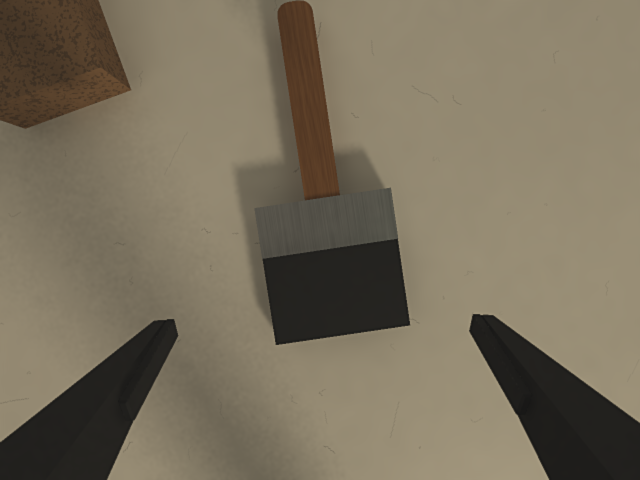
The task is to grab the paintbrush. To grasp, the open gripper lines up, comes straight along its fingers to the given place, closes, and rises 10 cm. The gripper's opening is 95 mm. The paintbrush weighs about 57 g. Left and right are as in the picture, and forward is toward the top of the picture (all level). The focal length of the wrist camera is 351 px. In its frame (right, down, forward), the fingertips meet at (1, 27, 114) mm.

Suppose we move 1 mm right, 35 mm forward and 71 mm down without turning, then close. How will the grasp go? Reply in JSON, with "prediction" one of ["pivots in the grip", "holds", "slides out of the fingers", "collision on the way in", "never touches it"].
{"prediction": "holds"}

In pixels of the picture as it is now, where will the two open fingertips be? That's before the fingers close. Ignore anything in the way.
(234, 223) and (415, 220)

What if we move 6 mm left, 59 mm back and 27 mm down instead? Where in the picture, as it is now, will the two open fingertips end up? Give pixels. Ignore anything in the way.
(191, 453) and (426, 450)

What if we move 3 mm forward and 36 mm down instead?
(211, 296) and (434, 292)

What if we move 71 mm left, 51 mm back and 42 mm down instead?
(58, 413) and (269, 410)

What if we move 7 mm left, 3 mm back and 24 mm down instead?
(183, 316) and (425, 312)
